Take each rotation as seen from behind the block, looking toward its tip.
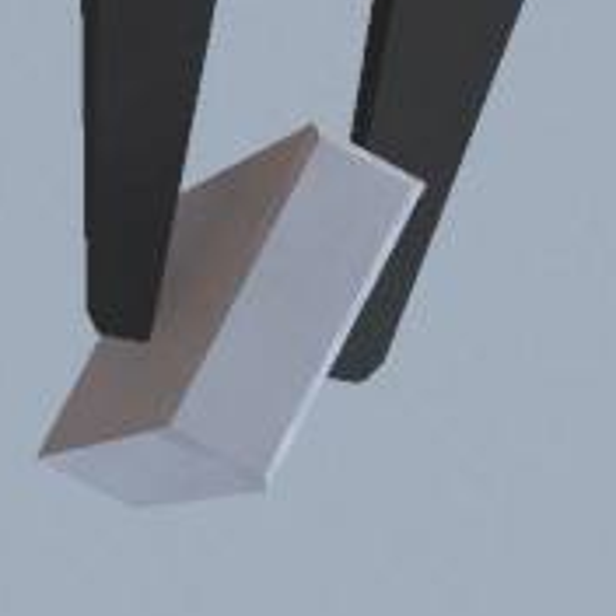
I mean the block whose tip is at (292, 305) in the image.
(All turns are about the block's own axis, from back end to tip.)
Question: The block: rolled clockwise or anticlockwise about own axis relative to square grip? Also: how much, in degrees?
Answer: 17° anticlockwise

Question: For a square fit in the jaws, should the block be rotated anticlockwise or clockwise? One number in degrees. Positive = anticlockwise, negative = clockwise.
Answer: -17
